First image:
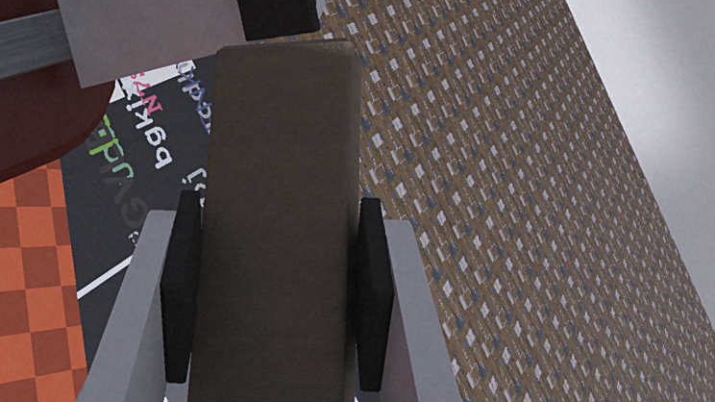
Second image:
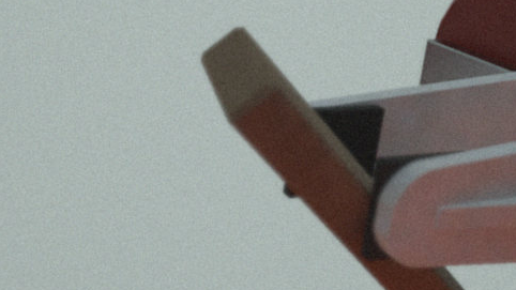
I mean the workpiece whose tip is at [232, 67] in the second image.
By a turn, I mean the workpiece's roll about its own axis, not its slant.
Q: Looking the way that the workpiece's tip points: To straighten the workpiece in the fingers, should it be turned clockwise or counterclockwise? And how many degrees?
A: clockwise, 16 degrees

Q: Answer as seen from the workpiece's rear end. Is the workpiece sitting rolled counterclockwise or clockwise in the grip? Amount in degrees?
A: counterclockwise, 16 degrees
